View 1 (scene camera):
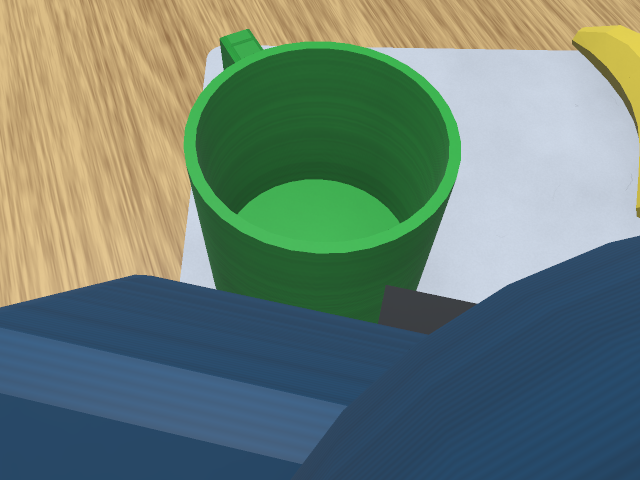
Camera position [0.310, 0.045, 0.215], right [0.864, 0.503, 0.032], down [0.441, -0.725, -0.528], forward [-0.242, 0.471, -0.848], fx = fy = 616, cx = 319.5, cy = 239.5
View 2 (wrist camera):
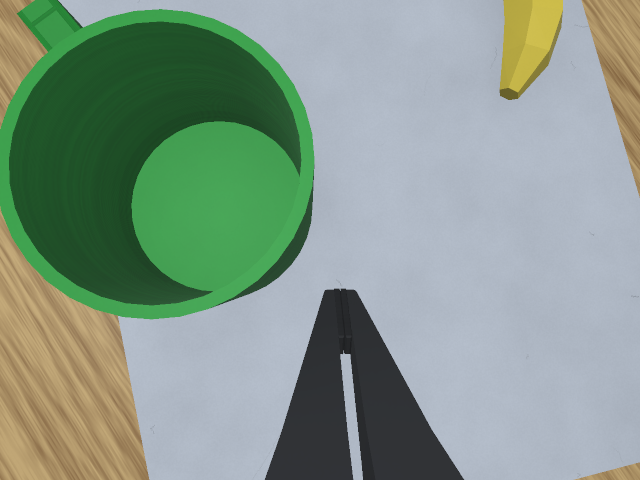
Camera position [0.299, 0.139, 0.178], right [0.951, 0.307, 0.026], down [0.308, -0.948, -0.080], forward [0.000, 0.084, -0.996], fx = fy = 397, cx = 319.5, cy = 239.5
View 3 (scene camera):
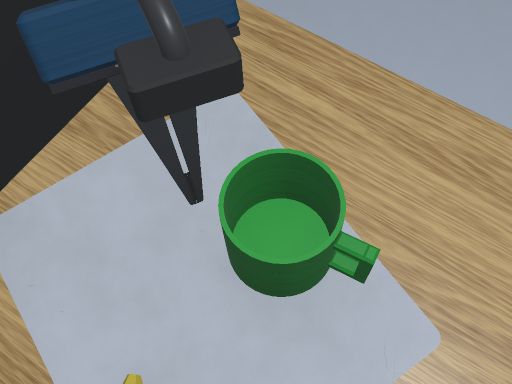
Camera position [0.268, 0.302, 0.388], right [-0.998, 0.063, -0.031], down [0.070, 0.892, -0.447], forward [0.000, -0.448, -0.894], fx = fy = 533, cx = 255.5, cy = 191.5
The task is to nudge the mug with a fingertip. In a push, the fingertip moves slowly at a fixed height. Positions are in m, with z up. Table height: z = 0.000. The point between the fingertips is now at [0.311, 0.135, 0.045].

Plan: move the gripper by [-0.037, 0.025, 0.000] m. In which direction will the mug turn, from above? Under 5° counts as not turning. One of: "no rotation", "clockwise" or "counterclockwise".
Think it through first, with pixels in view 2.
The push goes from [339, 296] to [256, 192].
In view 2, it goes mostly up.
The center of mass is at [192, 181]. Projected to the push's height, it's at [180, 171].
The push's line passes right of the center of mass.
Pushing up, right of the center of mass, turns it counterclockwise.
Answer: counterclockwise

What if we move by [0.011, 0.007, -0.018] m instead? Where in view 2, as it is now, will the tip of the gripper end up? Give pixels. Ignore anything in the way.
[368, 283]

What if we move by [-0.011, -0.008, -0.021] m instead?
[302, 304]

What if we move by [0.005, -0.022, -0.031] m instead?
[329, 347]

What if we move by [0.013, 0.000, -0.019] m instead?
[368, 303]
